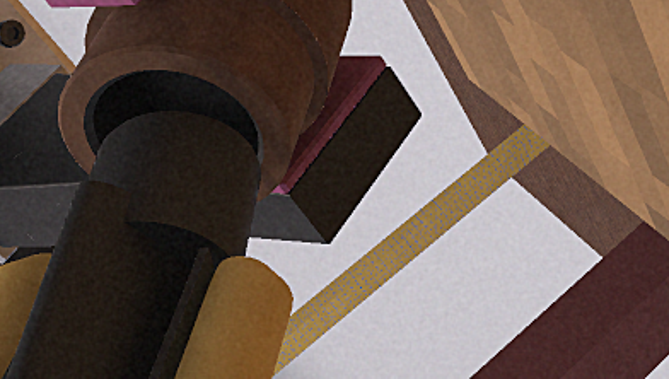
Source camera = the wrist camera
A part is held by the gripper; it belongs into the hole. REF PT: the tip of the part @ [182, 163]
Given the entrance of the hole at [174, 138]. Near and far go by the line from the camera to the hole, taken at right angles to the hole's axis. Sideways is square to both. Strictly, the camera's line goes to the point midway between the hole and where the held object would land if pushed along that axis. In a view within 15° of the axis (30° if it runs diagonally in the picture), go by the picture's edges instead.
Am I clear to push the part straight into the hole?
No. Swing the part's tail end 6 degrees to the left, pivoting on its tip. Move the part 1.6 mm to the left and 0.9 mm away from the viewer. Then push it straight in.

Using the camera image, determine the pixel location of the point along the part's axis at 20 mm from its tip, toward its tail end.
[130, 348]

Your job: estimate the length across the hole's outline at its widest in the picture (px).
170 px

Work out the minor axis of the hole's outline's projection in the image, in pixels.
116 px

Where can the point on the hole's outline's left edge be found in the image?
[93, 108]

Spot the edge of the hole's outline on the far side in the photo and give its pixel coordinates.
[151, 190]

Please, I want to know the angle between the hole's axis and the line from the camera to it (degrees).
46 degrees

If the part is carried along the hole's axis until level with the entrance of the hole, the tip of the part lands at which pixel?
[193, 138]
